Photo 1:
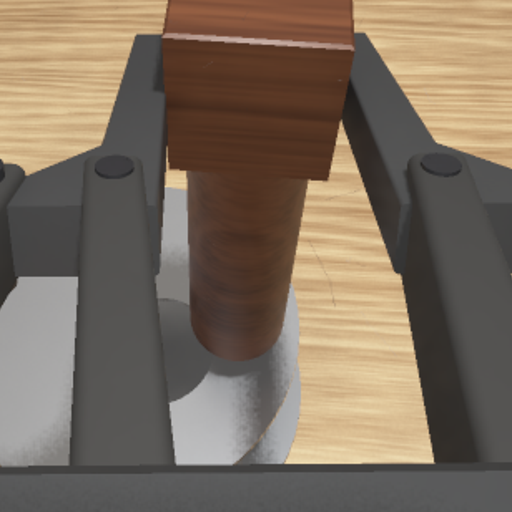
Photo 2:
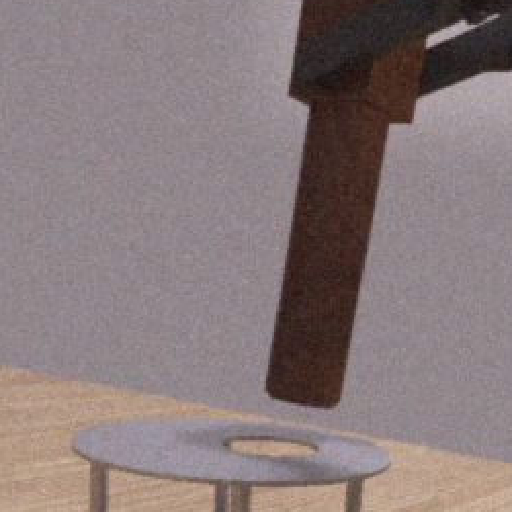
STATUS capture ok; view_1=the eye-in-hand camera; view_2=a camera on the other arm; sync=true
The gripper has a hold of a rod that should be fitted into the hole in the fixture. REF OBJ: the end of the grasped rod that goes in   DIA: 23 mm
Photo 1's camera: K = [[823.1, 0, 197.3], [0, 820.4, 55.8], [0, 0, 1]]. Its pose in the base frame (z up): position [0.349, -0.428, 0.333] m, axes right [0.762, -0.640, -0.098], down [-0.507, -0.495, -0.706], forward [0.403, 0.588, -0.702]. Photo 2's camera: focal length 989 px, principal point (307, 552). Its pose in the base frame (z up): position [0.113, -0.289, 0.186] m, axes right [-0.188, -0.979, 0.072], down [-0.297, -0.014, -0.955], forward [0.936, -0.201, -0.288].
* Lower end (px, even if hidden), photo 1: (236, 318)
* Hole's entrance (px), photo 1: (158, 349)
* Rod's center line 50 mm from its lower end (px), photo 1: (244, 212)
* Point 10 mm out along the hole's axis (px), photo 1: (153, 330)
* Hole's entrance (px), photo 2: (269, 445)
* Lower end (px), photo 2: (301, 402)
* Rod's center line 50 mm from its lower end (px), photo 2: (330, 230)
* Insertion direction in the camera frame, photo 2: [-0.07, 0.95, 0.29]
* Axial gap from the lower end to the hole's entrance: 10 mm
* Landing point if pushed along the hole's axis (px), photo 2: (298, 435)
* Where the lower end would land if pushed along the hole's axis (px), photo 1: (239, 337)

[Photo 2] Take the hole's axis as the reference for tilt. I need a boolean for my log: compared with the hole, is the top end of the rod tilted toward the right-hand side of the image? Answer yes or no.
yes

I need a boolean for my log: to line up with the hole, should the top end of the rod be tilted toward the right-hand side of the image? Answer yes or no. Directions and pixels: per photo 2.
no

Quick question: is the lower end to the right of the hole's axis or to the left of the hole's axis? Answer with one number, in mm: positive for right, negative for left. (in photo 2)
8

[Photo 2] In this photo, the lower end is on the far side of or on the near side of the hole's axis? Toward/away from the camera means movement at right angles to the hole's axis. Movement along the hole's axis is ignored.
Far side

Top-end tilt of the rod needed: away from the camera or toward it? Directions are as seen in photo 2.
The top end needs tilting 3° toward the camera.

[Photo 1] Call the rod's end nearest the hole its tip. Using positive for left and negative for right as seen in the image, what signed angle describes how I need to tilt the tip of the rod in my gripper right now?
-5°

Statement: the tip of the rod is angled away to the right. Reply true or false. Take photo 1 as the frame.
false
